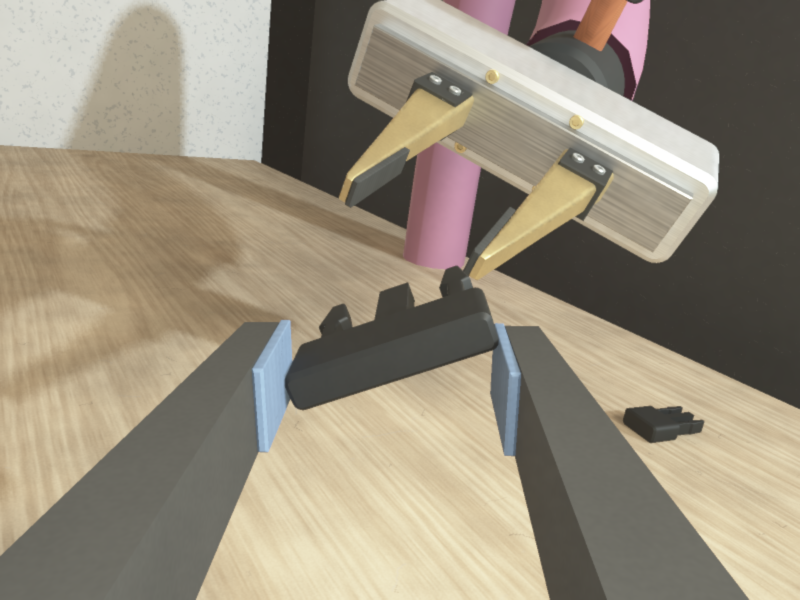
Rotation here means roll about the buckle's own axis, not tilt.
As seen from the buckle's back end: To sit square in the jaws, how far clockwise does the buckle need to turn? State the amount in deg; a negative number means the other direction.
20.2
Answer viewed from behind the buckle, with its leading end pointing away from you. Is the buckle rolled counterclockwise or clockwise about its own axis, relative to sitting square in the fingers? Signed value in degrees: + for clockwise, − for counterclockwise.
-20.2
